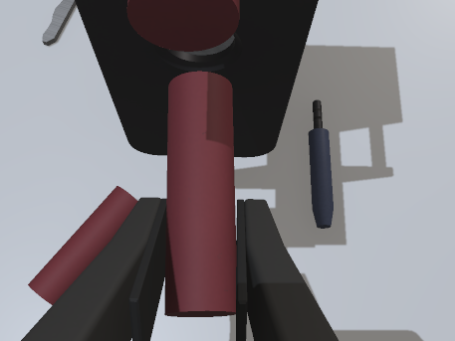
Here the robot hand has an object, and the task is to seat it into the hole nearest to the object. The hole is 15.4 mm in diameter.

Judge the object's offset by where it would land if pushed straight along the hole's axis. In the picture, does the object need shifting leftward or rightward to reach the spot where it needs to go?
It needs shifting leftward.

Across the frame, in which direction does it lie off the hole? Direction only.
right

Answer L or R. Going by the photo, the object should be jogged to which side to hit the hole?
L

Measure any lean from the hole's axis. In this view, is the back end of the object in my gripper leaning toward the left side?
No
